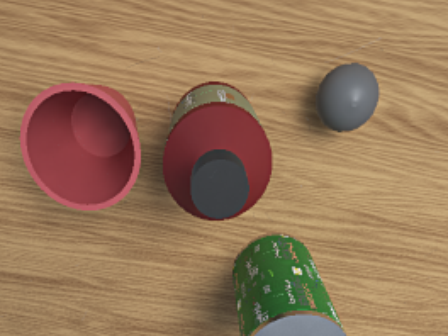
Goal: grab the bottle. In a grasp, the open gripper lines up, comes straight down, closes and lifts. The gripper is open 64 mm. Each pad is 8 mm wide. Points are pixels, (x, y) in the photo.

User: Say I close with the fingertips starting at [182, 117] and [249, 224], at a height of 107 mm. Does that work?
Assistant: Yes.
